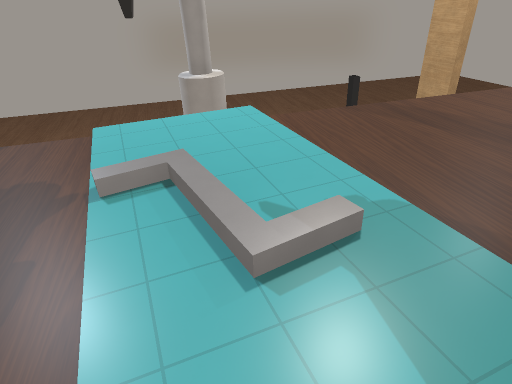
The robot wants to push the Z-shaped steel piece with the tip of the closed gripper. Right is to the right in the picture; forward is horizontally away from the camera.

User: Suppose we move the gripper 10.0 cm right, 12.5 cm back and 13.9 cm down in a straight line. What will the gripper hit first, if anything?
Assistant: The Z-shaped steel piece
